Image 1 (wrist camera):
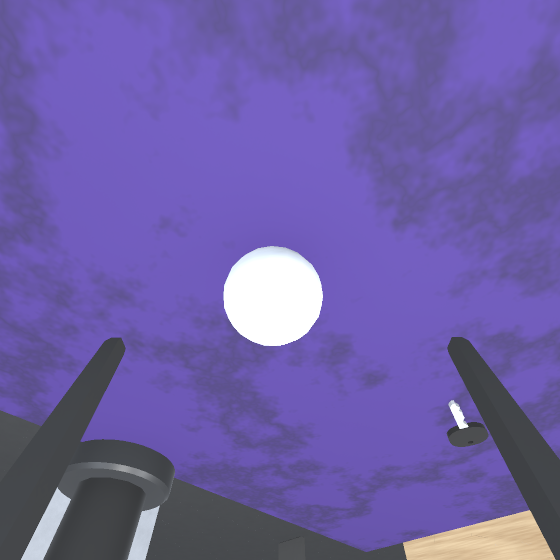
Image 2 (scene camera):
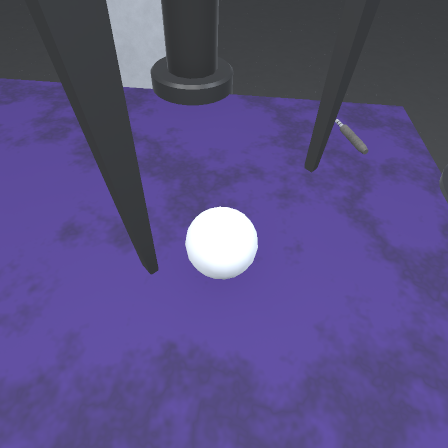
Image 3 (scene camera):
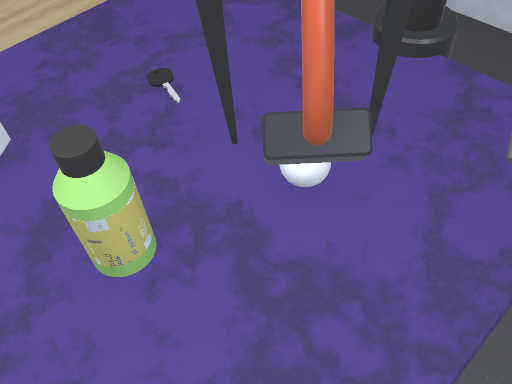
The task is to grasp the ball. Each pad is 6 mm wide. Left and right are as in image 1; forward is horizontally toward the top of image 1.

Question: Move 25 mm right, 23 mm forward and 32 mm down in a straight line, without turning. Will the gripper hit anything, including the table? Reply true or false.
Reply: false
